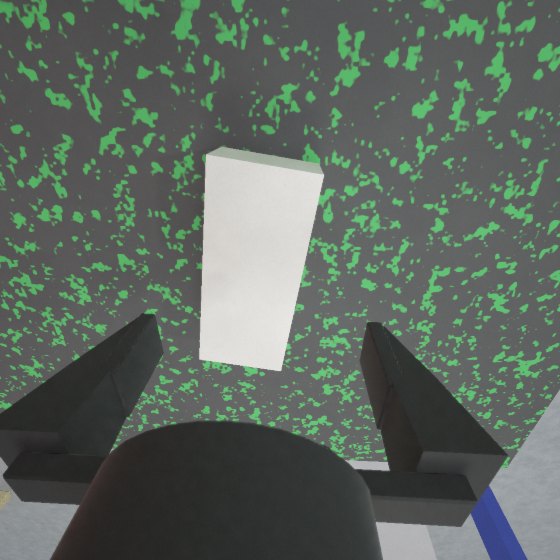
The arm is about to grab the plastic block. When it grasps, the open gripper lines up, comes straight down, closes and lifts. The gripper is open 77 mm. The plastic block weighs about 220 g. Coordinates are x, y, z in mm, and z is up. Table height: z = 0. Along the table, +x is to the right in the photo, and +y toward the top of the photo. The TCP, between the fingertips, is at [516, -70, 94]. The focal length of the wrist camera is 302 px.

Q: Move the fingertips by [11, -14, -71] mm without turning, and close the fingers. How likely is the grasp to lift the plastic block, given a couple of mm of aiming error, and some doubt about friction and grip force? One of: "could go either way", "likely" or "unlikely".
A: unlikely

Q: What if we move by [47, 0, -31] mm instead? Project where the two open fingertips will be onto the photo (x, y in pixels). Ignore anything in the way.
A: [285, 293] and [453, 299]

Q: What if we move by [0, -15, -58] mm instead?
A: [204, 288] and [339, 293]

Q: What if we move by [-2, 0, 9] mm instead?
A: [145, 349] and [361, 358]

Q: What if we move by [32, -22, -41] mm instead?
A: [256, 318] and [402, 323]

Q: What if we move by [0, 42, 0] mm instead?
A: [133, 227] and [381, 235]

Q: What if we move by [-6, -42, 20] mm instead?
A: [146, 449] and [342, 459]

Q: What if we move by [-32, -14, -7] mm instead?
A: [100, 346] and [279, 353]

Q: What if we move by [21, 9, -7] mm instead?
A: [217, 305] and [419, 313]
